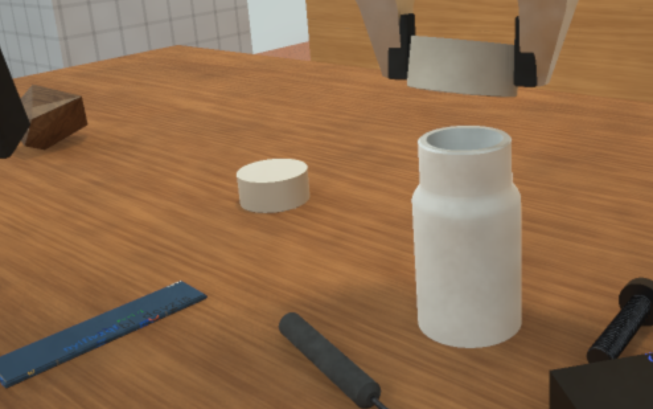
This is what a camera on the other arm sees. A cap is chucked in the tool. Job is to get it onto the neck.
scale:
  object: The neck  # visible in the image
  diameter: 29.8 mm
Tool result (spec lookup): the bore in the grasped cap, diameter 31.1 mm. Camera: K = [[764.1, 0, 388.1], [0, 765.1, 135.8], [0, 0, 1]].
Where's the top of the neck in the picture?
(464, 138)
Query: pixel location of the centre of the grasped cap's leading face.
(461, 91)
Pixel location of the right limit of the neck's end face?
(509, 137)
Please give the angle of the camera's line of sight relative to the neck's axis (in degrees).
73
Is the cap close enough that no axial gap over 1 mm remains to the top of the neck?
No
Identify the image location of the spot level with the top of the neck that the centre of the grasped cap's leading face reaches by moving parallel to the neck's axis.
(462, 138)
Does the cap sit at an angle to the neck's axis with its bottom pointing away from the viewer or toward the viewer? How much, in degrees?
11° toward
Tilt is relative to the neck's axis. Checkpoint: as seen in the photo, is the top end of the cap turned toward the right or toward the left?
right
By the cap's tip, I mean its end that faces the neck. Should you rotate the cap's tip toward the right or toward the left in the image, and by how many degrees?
Toward the right, 8°
